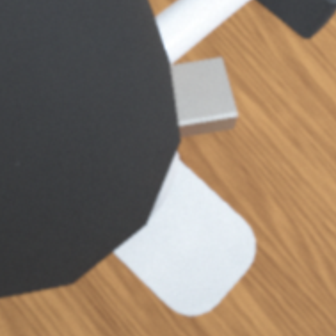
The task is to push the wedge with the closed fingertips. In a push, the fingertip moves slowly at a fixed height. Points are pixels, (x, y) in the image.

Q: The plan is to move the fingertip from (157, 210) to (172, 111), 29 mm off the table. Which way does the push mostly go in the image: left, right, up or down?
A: up

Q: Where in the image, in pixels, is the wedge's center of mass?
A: (192, 104)

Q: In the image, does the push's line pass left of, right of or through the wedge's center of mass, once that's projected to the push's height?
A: Left of it

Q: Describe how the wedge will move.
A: It slides, and turns clockwise by about 40° (seen from above).
